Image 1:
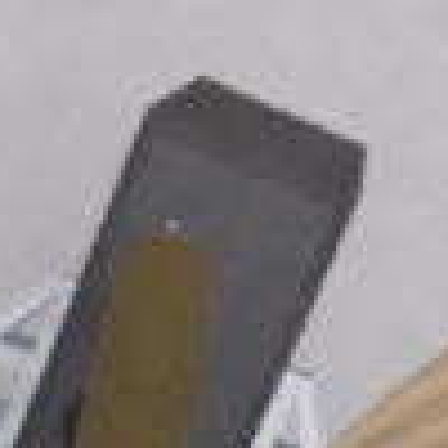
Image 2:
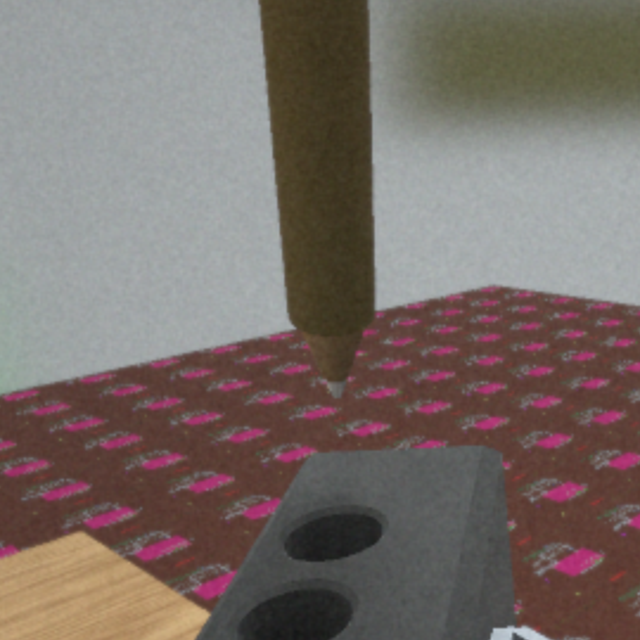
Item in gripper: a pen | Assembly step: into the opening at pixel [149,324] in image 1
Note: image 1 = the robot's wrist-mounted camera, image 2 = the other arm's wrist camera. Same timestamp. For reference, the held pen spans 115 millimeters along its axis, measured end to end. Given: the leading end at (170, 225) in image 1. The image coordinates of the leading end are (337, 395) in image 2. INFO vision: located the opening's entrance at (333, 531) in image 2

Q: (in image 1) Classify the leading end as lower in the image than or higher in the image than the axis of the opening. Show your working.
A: Leading end at (170, 225), opening at (149, 324)
Gap along the axis ≈ 11.3 mm
Pushed straight in, it lands at (182, 211)
Its miss has a component of 112.6 px toward the top of the picture
Scale that way ≈ 8.01 px/mm
Offset = 112.6 / 8.01 = 14.1 mm
Final answer: higher
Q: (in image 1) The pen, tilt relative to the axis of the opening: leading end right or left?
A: left
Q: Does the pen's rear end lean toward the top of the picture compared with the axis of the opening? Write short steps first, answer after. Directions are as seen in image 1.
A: Leading end at (170, 225)
30 mm back along its center line: (146, 359)
If it were straight, that would be at (130, 272)
The difference has a component of 90.2 px toward the bottom of the picture
At about 9.86 px/mm, that's 90.2 / 9.86 = 9.1 mm
Its rear end leans asin(9.1 / 30) = 18° that way, so its leading end points toward the top of the picture
Final answer: no
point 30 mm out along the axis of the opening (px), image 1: (109, 383)
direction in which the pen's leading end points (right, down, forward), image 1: [-0.04, -0.51, 0.86]
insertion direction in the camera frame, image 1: [0.00, -0.23, 0.97]
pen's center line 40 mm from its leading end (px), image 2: (319, 83)
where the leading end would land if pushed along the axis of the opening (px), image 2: (349, 475)
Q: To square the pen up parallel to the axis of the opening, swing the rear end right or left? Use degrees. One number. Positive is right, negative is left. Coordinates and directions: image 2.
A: -4
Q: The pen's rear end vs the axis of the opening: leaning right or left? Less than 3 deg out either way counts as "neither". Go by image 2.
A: right
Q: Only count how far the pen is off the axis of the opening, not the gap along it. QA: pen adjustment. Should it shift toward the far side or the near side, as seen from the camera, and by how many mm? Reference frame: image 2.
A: Near side, 14.5 mm
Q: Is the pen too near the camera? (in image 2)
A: No
